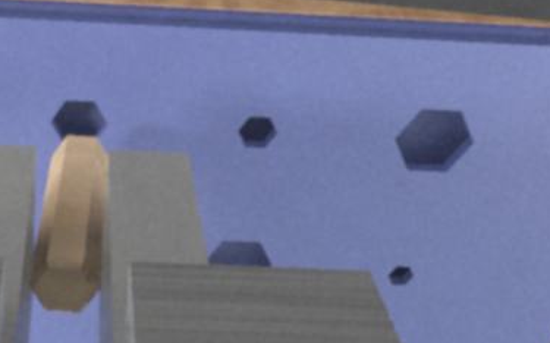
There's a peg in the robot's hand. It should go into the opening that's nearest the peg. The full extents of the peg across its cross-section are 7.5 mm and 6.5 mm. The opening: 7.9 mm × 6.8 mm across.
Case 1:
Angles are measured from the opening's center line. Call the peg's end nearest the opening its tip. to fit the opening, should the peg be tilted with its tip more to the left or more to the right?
left
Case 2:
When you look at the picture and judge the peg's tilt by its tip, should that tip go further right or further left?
The tip should go further left.
